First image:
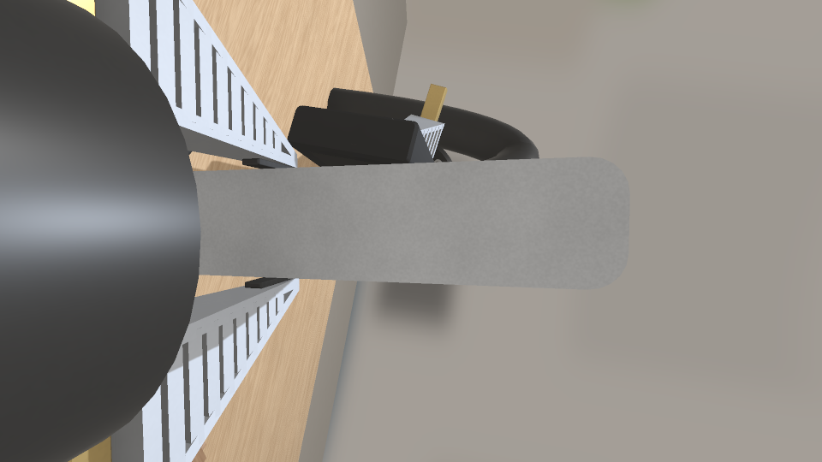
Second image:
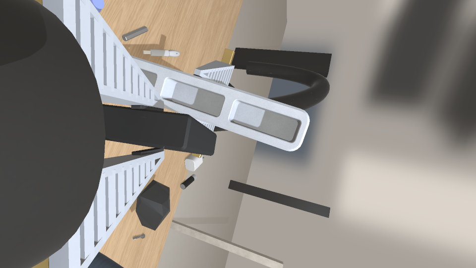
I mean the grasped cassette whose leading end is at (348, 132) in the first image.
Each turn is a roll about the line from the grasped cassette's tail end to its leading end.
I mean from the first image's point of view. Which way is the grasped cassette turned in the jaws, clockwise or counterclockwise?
counterclockwise
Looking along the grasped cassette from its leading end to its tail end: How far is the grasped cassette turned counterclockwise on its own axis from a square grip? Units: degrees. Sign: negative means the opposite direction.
6.7
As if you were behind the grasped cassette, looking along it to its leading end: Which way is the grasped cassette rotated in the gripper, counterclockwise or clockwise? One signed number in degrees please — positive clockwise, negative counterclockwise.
6.7
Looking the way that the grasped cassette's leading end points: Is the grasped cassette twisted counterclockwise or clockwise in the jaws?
clockwise
